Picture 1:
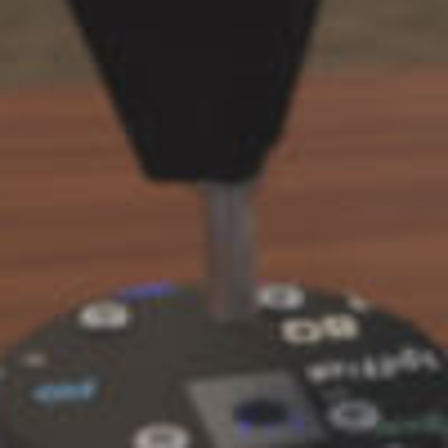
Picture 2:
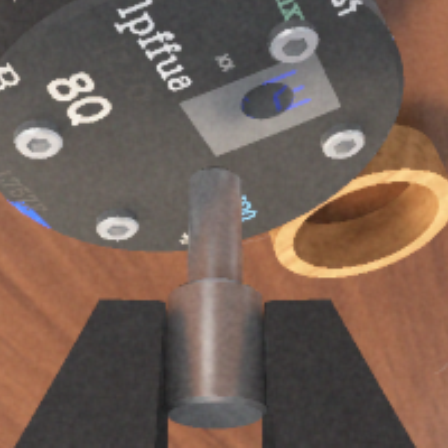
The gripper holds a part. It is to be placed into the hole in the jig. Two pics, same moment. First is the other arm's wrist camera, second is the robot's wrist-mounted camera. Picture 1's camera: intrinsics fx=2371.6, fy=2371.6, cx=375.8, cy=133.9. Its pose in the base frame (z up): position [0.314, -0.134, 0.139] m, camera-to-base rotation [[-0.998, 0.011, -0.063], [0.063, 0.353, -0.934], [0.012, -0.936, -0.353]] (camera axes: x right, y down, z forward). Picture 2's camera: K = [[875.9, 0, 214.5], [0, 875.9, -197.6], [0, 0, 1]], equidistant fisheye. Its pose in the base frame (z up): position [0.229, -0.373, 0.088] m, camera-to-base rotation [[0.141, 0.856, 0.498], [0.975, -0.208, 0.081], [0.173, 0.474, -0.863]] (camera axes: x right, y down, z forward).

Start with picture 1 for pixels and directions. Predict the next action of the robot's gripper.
Swing the part's back end 10° closer to the camera, pivoting on its tip. Move the part 3.0 mm right and 8.0 mm closer to the camera. Then push it straight in.
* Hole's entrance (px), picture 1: (261, 413)
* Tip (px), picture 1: (233, 324)
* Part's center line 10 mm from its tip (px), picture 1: (229, 236)
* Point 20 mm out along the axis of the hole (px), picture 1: (260, 244)
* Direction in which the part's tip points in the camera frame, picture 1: [0.03, 0.98, 0.18]
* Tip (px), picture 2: (215, 175)
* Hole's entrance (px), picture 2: (267, 101)
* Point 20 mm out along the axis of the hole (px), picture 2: (308, 237)
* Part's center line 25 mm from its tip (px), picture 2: (215, 374)
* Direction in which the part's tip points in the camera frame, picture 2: [0.00, -0.53, 0.85]
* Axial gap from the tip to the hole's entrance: 6.9 mm
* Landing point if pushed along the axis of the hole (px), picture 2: (205, 131)
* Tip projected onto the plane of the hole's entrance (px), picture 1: (233, 380)

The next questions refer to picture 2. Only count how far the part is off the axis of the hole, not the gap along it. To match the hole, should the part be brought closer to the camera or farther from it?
Closer

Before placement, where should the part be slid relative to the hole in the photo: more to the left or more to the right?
It should be slid more to the right.
